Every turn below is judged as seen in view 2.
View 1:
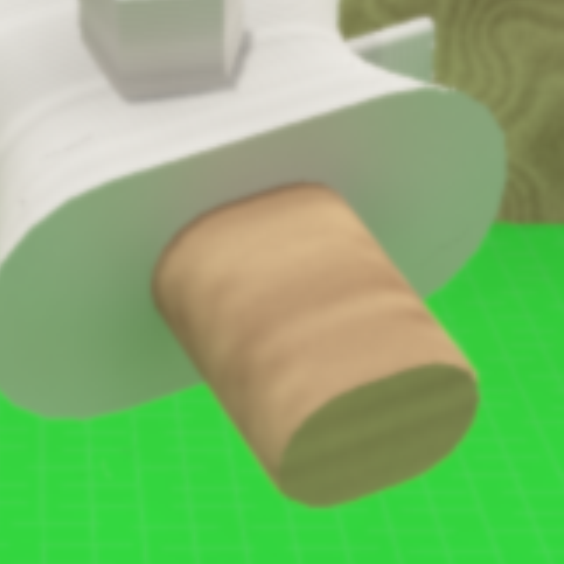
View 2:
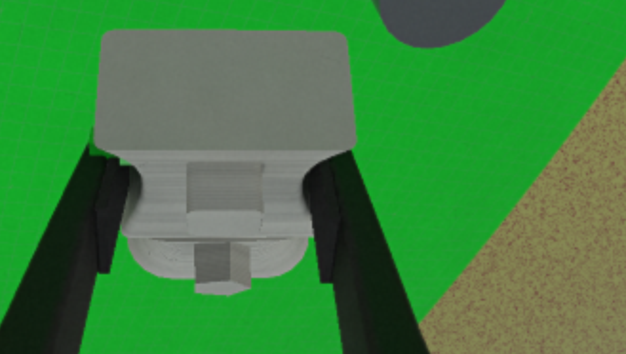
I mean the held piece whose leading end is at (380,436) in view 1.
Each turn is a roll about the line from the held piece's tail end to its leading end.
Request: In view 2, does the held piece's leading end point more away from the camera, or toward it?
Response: away
